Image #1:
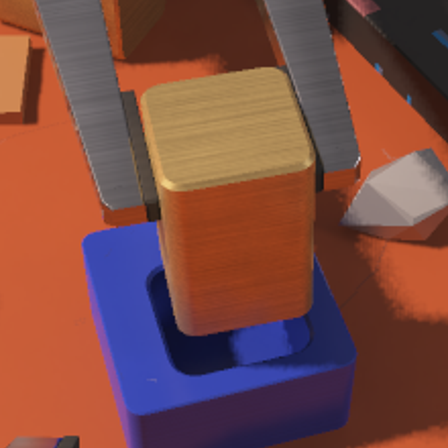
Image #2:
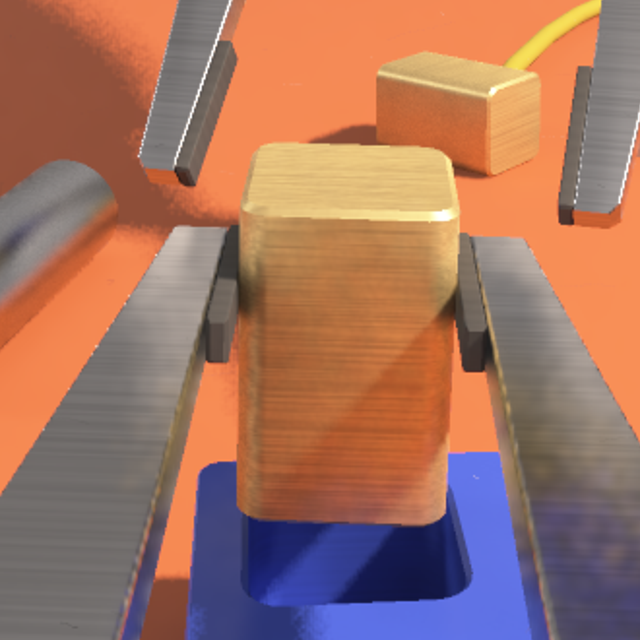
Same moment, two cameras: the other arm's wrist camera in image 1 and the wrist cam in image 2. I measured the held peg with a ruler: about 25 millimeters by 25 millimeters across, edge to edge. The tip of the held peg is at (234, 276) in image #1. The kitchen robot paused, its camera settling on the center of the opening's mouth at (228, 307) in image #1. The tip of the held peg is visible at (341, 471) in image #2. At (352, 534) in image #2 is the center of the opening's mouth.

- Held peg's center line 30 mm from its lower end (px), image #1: (228, 162)
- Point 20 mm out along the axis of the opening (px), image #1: (228, 238)
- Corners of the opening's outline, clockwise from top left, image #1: (144, 270), (274, 242), (316, 345), (178, 378)
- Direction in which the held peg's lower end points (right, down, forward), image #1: [0.02, 0.64, 0.77]
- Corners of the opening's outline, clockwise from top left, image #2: (248, 481), (442, 474), (471, 594), (246, 603)
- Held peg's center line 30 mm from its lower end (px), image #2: (348, 246)
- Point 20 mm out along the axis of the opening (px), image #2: (350, 389)
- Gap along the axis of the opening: 8.8 mm
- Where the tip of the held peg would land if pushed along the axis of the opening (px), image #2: (342, 534)
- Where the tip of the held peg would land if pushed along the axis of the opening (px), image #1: (234, 306)

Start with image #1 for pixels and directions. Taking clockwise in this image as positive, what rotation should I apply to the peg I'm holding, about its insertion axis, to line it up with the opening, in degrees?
-4°

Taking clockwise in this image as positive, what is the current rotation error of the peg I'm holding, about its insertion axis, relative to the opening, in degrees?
+4°

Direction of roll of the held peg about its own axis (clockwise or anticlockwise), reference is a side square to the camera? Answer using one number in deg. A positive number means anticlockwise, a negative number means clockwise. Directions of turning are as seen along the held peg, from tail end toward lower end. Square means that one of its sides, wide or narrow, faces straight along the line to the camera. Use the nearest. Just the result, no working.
9

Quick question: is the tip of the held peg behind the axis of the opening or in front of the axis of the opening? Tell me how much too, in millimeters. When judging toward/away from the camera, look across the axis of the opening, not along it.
Behind, 0.3 mm

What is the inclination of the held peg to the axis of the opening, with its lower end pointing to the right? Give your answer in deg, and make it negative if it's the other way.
2

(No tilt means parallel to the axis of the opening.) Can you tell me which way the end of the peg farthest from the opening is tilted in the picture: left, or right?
Left
